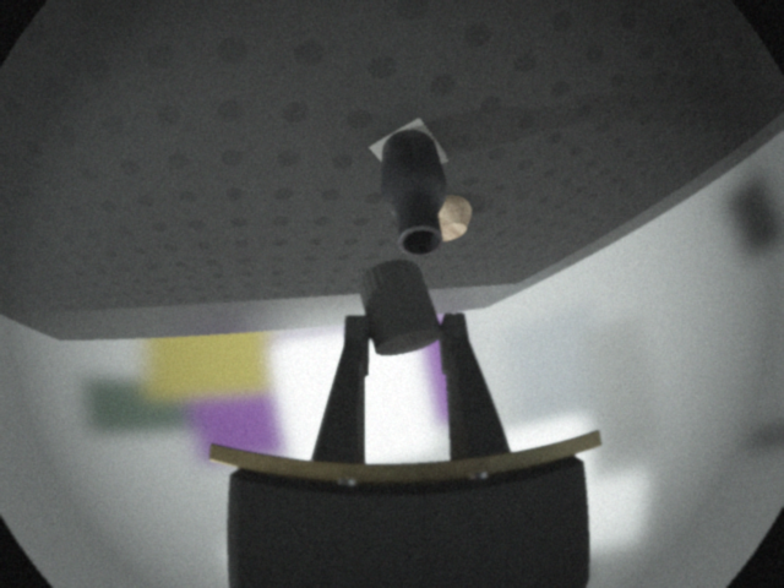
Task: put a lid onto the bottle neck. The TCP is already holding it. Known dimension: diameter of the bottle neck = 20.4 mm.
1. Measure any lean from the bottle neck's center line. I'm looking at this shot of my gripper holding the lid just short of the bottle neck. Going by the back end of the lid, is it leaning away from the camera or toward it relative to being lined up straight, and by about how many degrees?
Away from the camera, 5°
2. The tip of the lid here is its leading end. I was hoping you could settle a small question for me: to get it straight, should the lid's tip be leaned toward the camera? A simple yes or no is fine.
No
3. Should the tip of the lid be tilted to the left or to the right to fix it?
The tip should be tilted to the right.
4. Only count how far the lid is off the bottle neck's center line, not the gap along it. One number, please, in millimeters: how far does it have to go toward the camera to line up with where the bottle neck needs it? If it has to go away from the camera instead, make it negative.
-2.3 mm
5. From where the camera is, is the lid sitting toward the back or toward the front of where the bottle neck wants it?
front
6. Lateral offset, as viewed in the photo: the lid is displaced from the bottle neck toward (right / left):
Left
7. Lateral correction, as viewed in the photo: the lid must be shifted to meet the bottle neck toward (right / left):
Right
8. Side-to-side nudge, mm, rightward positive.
14.4 mm
